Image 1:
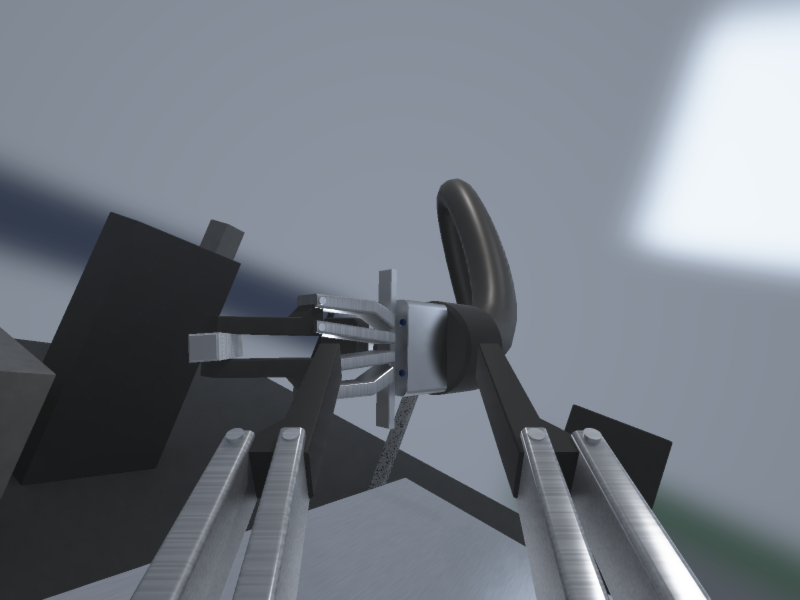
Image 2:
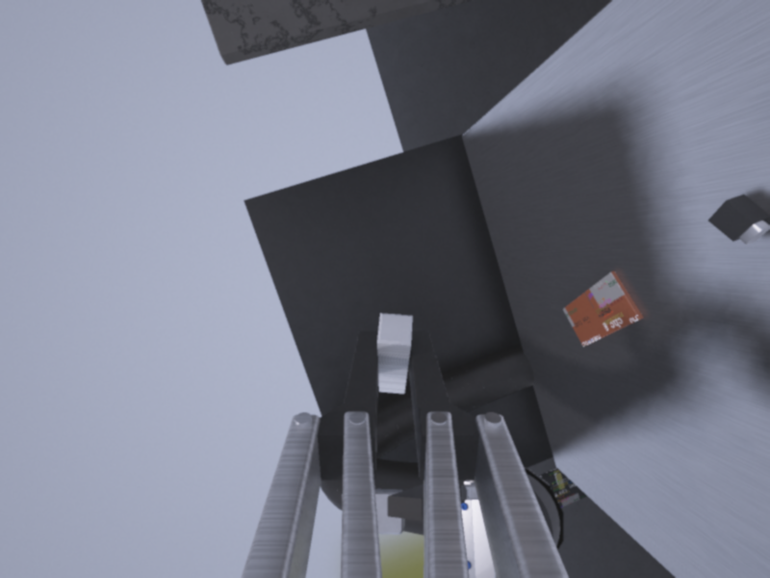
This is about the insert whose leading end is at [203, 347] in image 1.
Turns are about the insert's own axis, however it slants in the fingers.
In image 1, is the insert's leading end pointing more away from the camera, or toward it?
Toward

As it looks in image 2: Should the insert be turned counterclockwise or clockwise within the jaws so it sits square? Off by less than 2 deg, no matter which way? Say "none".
Counterclockwise

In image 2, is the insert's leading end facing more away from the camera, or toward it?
Away
